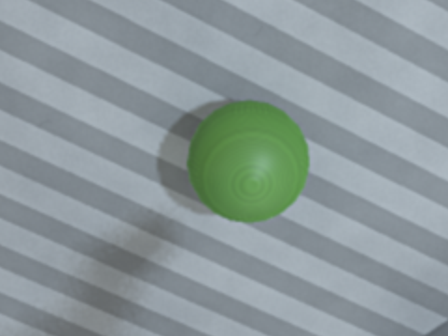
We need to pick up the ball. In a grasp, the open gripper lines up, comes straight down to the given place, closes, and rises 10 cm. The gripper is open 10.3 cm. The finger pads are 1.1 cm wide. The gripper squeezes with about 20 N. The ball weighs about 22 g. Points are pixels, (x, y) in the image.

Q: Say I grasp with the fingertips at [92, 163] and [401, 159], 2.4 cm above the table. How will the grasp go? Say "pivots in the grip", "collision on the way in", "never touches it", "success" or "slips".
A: success
